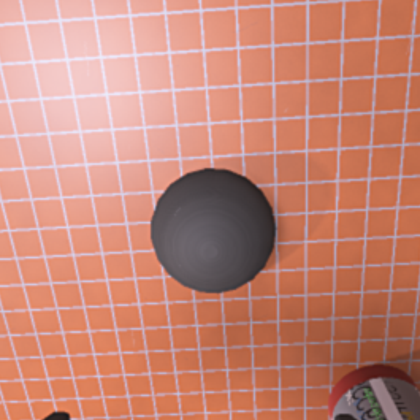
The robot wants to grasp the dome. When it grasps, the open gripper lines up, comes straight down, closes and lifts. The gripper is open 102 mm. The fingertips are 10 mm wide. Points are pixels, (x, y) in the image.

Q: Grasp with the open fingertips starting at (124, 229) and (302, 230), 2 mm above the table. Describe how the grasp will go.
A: It's held firmly, and lifts cleanly.
